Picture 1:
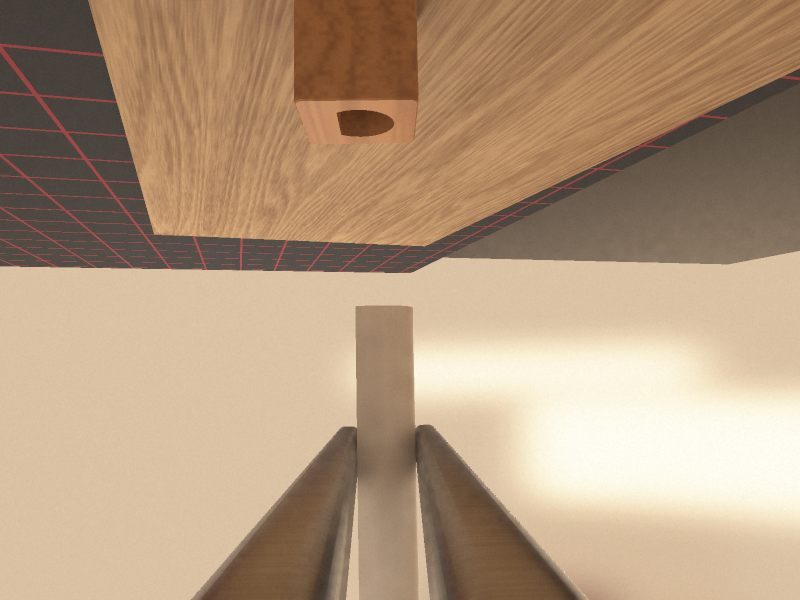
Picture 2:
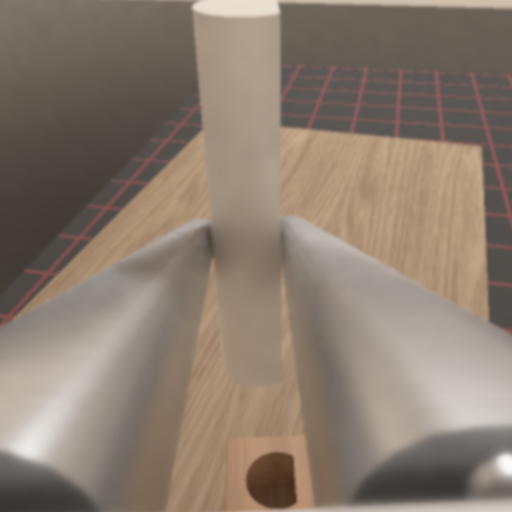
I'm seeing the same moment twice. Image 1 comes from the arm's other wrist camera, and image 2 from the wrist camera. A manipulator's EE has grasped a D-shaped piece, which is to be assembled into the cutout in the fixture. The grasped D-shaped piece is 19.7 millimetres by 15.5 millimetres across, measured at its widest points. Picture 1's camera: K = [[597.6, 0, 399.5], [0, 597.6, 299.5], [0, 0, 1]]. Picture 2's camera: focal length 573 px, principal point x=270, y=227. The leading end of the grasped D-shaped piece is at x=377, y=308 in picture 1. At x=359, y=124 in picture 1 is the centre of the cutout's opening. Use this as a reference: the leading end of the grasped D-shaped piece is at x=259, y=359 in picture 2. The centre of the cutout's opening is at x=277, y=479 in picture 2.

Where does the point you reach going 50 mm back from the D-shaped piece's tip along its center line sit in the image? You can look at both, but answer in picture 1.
x=380, y=493

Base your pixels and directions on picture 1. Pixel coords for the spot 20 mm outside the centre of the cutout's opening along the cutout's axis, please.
x=360, y=192

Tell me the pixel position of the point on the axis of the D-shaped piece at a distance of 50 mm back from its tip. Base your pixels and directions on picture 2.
x=253, y=193

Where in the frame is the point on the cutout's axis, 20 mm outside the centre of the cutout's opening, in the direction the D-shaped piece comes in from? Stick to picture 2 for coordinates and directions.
x=276, y=437

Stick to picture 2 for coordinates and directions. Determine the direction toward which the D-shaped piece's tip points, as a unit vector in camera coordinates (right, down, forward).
[0.02, 0.85, 0.53]

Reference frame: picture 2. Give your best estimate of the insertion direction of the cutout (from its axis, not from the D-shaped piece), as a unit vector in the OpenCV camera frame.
[0.02, 0.85, 0.53]

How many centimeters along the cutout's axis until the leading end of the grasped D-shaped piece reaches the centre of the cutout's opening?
5.28 cm

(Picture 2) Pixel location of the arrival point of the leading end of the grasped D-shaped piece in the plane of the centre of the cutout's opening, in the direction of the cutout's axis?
x=263, y=480

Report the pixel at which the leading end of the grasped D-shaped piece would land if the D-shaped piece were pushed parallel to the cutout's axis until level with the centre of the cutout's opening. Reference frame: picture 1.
x=374, y=123

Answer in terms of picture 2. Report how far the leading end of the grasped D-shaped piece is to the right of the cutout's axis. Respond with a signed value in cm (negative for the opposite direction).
-0.43

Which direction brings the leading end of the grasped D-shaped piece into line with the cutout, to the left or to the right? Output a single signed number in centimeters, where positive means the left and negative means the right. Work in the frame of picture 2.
-0.43

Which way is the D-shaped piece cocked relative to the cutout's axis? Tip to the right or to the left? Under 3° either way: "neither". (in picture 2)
neither

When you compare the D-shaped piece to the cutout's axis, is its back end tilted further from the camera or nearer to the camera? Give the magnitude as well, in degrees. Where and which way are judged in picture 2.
further, 0.1°
